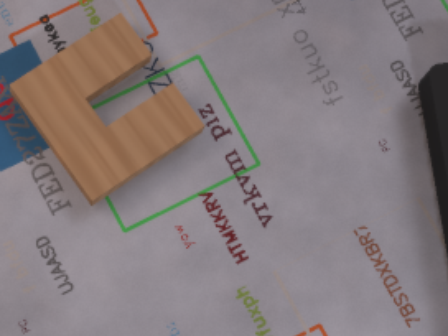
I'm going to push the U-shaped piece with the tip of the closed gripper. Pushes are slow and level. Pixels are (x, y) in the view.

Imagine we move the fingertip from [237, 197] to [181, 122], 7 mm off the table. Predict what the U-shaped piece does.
It slides, and turns counterclockwise by about 15° (seen from above).
